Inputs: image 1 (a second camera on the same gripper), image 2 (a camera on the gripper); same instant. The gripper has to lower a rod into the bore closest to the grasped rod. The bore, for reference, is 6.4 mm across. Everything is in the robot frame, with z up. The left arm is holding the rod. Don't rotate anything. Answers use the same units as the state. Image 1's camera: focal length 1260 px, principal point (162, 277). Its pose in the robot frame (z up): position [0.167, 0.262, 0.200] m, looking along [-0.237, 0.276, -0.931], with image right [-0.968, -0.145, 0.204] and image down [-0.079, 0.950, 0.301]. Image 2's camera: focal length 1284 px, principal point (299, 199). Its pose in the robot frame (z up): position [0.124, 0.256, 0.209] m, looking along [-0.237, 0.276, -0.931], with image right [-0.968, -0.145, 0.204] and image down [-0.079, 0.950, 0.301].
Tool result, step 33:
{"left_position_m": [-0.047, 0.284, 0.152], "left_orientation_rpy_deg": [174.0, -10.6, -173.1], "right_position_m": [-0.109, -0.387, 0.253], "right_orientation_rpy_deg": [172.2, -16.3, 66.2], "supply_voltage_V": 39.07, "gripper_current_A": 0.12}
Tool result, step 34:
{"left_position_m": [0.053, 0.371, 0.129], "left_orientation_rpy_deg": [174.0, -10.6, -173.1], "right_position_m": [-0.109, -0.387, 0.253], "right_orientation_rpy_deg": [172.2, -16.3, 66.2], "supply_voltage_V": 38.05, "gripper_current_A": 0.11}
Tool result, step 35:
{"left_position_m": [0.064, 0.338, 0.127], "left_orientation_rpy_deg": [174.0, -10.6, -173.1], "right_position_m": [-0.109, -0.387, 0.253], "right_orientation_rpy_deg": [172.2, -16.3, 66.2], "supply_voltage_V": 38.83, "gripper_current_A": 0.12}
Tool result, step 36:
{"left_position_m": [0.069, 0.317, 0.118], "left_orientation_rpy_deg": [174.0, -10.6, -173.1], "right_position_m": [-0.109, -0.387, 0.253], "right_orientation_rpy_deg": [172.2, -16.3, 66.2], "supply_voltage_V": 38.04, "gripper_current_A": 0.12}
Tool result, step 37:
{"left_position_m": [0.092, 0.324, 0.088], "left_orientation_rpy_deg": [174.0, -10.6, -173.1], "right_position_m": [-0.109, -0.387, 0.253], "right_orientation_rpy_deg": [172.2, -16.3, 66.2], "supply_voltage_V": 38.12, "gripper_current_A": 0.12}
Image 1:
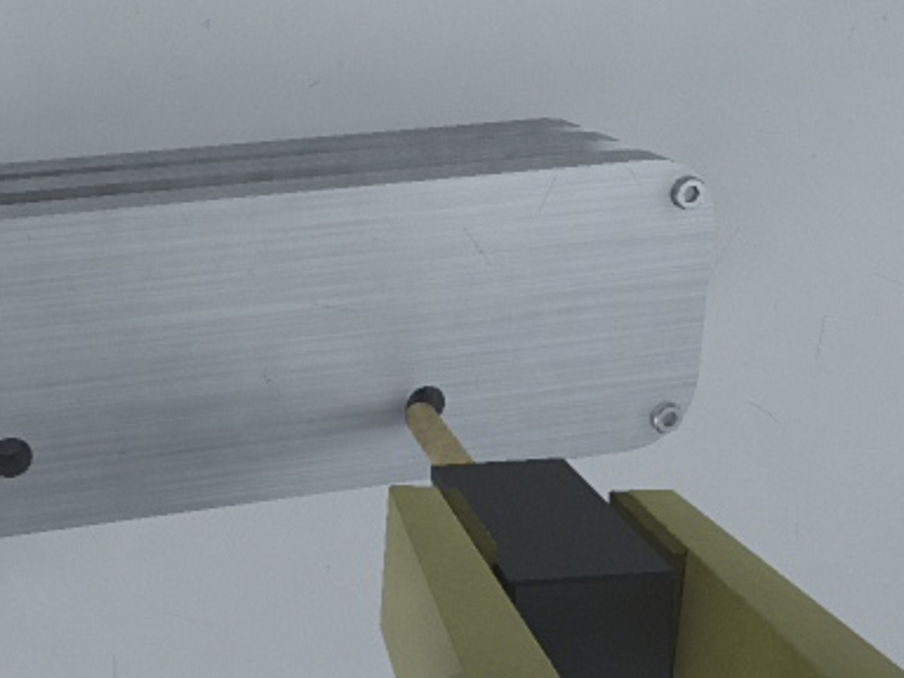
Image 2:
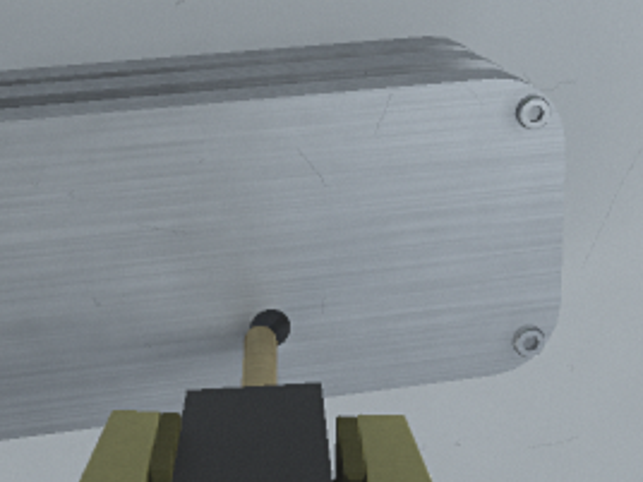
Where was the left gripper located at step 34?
[0.053, 0.371, 0.129]
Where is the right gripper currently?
[-0.109, -0.387, 0.253]
